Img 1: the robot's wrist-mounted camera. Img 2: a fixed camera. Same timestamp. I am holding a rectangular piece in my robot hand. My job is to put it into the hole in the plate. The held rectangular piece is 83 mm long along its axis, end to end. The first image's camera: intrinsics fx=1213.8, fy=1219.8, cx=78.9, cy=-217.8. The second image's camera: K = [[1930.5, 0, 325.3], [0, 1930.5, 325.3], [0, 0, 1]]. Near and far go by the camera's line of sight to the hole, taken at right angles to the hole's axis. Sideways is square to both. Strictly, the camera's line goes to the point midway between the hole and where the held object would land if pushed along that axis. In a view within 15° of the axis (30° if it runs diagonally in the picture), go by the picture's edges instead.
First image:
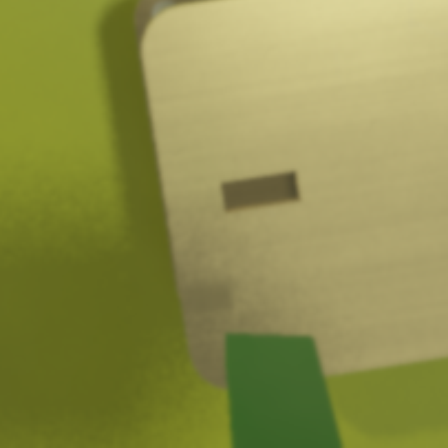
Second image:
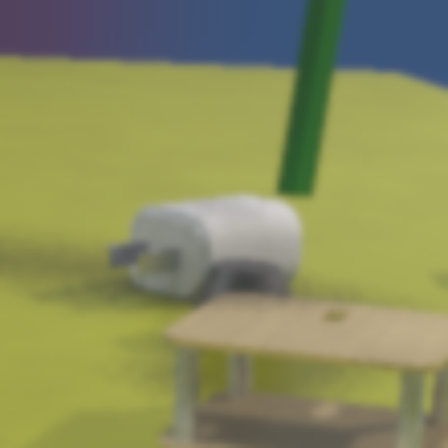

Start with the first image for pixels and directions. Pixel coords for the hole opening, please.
x=260, y=191
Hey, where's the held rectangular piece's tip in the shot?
x=269, y=351
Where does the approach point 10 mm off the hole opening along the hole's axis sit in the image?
x=271, y=215
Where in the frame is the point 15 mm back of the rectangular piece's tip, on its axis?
x=277, y=401
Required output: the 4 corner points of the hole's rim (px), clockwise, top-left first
x=220, y=182, x=296, y=170, x=301, y=201, x=225, y=213
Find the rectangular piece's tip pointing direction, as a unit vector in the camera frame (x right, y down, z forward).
[0.09, 0.08, 0.99]
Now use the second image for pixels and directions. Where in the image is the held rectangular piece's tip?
x=294, y=195
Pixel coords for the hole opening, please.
x=334, y=316
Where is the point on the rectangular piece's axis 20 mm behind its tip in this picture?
x=309, y=104
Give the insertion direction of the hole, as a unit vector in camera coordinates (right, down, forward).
[-0.06, 0.98, 0.21]
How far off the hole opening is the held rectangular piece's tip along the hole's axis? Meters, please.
0.0249 m
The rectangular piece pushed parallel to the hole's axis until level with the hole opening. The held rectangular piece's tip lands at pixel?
x=287, y=306
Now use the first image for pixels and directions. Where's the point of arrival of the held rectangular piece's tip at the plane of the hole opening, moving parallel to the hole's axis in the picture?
x=243, y=273
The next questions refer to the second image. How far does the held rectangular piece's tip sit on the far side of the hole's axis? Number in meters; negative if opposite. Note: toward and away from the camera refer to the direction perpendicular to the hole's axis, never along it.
0.0069
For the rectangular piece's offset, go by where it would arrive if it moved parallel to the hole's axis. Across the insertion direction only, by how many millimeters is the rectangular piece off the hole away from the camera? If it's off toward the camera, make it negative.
+6.9 mm
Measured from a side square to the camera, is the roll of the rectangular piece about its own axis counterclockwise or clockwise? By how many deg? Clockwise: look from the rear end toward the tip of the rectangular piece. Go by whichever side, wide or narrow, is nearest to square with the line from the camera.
Unclear from this view: somewhere between 48.0 degrees clockwise and 11.0 degrees clockwise. A closer look or another angle would help.
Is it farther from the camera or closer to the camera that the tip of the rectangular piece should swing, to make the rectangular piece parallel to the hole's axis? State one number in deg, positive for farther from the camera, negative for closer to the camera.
3.2
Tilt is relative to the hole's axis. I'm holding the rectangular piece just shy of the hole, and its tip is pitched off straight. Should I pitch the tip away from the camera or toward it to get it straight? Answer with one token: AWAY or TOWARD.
AWAY
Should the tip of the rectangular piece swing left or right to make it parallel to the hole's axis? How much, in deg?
6.0 degrees right
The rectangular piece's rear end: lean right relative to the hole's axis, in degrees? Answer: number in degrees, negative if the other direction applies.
6.0
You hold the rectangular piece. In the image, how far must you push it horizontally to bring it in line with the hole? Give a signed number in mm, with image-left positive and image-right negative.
-10.4 mm
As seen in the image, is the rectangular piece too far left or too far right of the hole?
Too far left
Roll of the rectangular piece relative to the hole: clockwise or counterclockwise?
clockwise
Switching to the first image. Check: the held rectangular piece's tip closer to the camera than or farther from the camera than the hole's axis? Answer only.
farther
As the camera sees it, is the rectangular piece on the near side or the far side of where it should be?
the far side
